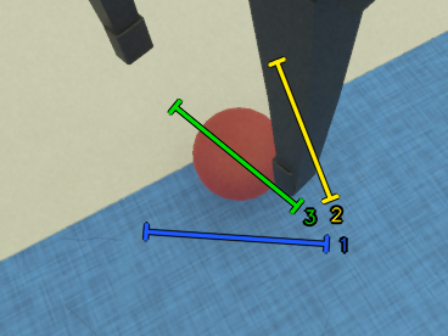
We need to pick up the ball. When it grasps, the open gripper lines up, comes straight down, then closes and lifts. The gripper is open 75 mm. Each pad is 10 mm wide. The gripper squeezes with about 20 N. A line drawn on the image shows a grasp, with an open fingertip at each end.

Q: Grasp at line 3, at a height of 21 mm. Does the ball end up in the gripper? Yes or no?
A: Yes
